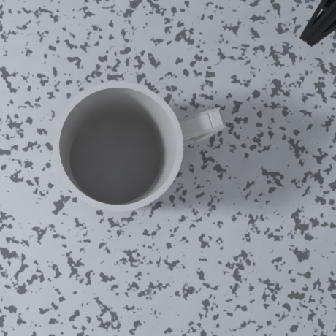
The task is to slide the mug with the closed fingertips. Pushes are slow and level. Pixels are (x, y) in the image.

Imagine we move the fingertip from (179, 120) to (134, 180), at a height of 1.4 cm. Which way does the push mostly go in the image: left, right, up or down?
down

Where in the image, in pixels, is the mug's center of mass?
(125, 151)

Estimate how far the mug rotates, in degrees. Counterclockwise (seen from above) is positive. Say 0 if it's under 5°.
-39
